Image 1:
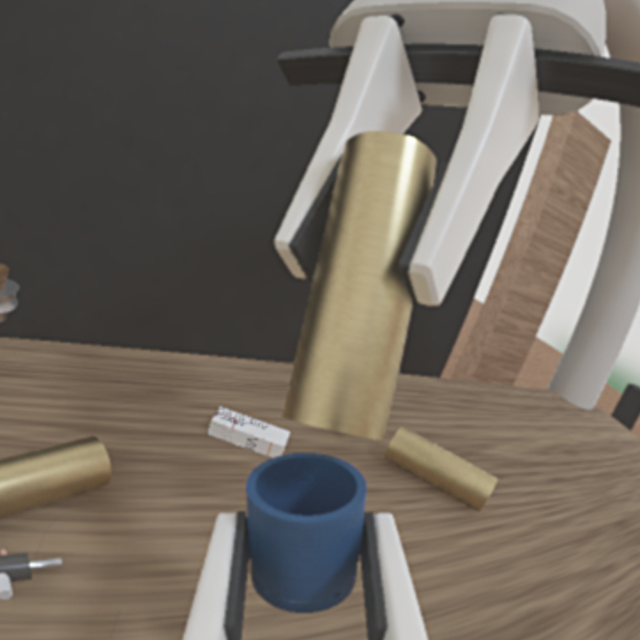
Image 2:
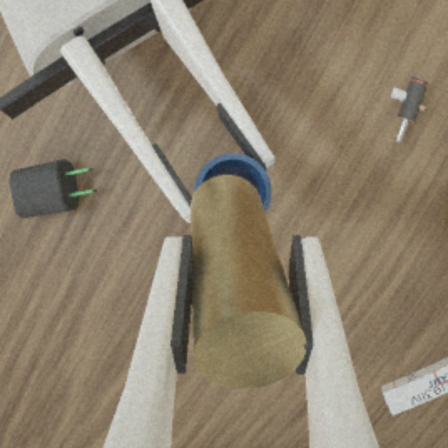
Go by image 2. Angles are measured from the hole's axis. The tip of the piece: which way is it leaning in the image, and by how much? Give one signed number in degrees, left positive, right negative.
3°
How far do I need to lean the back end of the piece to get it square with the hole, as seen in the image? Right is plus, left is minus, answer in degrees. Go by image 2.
-3°
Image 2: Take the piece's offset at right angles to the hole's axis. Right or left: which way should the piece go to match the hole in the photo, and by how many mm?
Right, 2.8 mm
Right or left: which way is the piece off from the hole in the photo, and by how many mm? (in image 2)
Left, 2.8 mm
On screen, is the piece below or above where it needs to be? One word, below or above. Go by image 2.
below
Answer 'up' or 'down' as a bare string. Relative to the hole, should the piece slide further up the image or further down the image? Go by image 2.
up
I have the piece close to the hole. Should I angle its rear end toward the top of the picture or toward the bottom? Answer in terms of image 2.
Top
